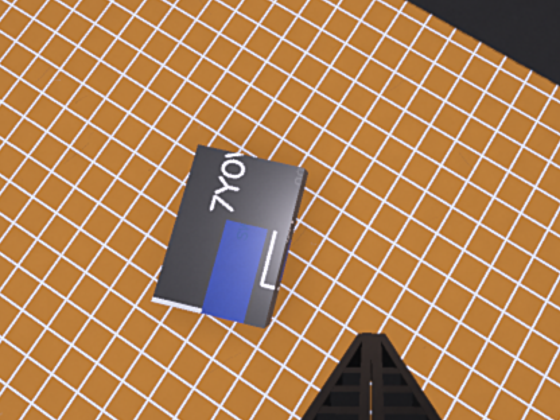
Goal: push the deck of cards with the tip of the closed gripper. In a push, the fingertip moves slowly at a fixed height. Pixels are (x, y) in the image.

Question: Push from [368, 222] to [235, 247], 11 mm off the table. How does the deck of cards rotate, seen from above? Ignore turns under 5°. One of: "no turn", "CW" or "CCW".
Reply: CW
